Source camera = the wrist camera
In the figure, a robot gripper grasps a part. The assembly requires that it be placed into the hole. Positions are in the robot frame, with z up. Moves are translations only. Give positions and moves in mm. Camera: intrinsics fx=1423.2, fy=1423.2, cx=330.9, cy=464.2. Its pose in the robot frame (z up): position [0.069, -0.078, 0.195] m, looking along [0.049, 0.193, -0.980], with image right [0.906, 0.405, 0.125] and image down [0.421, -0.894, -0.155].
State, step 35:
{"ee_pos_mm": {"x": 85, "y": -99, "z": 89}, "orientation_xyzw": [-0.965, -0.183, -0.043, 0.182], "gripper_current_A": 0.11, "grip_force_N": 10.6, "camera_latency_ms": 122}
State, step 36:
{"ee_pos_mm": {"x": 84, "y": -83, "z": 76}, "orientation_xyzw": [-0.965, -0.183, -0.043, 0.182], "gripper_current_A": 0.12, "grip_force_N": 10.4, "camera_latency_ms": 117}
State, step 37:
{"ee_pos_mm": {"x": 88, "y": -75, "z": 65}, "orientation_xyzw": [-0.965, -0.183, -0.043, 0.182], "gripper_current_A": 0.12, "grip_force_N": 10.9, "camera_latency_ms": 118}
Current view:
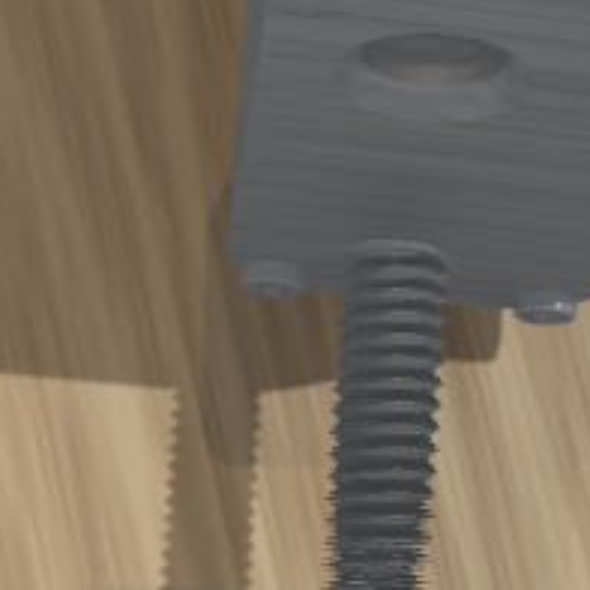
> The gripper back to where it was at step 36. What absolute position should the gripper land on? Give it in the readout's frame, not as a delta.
{"x": 84, "y": -83, "z": 76}
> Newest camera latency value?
118 ms
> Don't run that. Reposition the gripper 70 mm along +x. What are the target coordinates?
{"x": 158, "y": -75, "z": 65}
